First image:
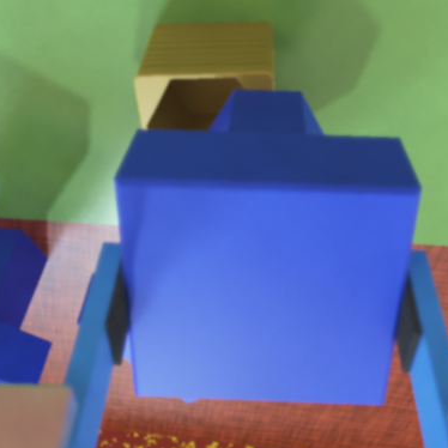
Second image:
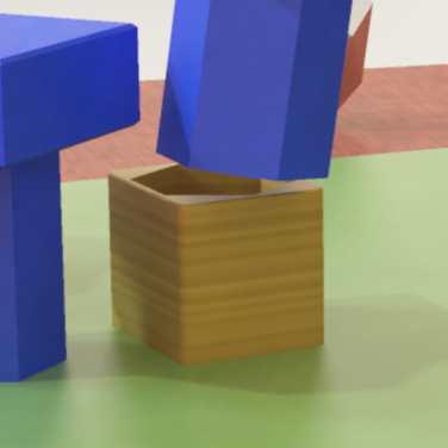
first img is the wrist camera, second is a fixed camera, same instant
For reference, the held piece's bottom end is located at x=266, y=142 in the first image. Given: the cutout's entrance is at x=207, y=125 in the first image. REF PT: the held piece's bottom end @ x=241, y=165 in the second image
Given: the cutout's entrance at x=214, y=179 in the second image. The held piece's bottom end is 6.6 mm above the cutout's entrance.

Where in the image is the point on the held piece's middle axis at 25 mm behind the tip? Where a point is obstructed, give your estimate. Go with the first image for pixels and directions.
x=265, y=183
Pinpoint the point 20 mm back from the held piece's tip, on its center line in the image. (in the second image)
x=253, y=73
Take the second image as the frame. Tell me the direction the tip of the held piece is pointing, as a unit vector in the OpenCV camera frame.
[-0.13, 0.97, 0.20]
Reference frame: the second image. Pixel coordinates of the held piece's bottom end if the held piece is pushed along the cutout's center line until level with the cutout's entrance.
x=242, y=195
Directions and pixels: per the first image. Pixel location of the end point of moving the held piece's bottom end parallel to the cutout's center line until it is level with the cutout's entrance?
x=266, y=129
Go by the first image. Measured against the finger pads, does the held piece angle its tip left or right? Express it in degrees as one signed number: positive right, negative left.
+0.8
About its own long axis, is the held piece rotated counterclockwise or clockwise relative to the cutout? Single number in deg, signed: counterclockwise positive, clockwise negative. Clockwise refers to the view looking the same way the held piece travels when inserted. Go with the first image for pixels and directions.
-3.2
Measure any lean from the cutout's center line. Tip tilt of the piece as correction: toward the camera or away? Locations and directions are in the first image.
As correction, the tip should be tilted 9.2° toward the camera.
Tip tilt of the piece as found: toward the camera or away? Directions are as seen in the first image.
As found, the tip is tilted 9.2° away from the camera.
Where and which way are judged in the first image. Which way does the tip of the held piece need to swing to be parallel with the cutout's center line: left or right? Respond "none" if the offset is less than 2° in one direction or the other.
none
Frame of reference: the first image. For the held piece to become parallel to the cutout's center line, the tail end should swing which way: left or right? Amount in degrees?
1.2° right
